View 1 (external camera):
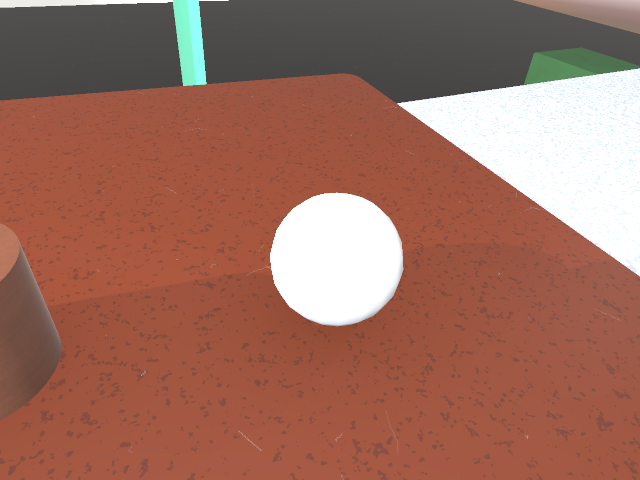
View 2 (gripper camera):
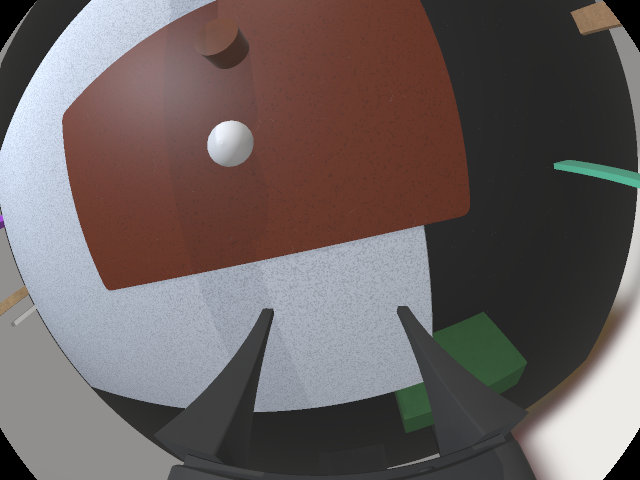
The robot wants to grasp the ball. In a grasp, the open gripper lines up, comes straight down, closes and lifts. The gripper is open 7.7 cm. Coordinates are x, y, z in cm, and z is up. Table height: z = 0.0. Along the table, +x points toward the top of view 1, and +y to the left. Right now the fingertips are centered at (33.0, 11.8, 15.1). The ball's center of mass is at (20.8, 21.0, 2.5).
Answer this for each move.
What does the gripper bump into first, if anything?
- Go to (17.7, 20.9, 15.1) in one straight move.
Nothing
